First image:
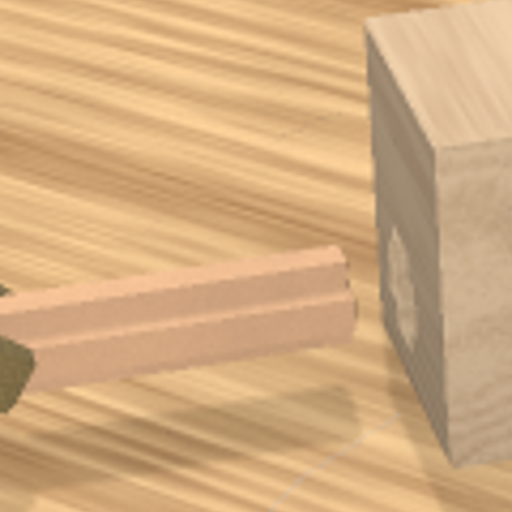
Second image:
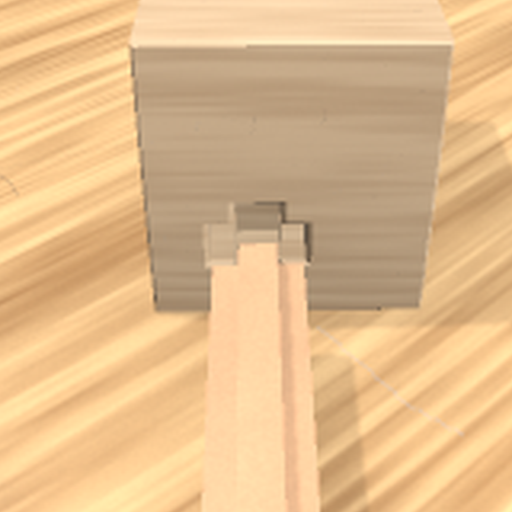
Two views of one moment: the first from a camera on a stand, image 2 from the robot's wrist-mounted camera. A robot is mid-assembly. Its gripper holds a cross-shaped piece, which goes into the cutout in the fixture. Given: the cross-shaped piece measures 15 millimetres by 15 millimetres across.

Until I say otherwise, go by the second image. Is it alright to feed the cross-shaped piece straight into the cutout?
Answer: No. Move the cross-shaped piece 1 mm to the far side. Then push it straight in.
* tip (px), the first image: [346, 293]
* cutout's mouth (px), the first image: [402, 289]
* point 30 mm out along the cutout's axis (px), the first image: [223, 317]
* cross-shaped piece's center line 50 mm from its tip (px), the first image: [43, 340]
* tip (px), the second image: [258, 277]
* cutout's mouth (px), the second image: [257, 245]
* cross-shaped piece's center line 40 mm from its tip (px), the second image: [260, 472]
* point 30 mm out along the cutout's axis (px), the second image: [258, 372]
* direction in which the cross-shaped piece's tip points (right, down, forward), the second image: [-0.01, -0.56, 0.83]
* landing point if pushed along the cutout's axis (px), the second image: [258, 241]
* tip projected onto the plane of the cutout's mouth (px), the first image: [402, 285]
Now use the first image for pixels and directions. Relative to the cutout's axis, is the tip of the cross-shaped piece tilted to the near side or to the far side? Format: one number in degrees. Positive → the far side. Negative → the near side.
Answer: 0
